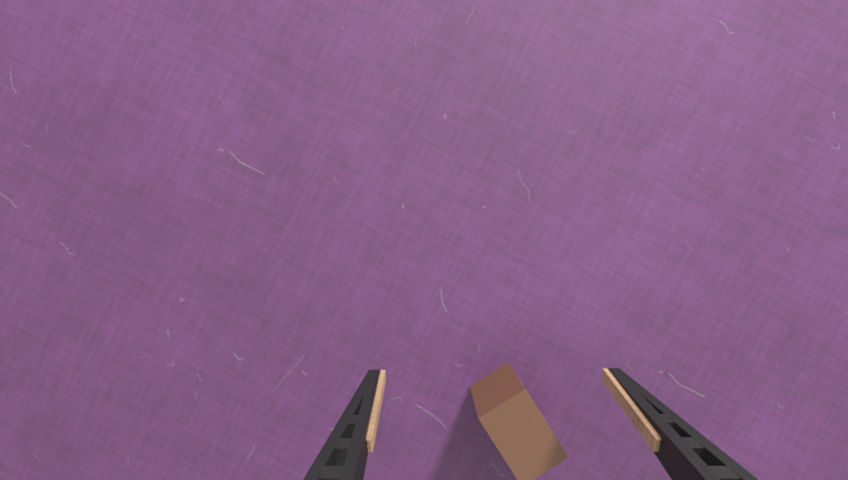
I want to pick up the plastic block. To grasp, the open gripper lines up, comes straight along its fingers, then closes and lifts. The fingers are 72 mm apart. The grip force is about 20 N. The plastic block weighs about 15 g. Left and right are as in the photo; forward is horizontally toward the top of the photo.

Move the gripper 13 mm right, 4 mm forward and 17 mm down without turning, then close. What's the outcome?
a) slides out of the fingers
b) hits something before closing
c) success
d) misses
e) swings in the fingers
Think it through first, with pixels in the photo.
Open fingertips: (426, 346) and (616, 345)
Their height above the table: 23 mm
Way in: clear.
Between the pads: nothing. They close 10 mm to the side of it.
Answer: d

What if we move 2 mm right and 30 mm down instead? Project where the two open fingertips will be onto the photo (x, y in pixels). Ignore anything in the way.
(399, 347) and (571, 345)

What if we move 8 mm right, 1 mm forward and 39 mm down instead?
(415, 338) and (578, 337)
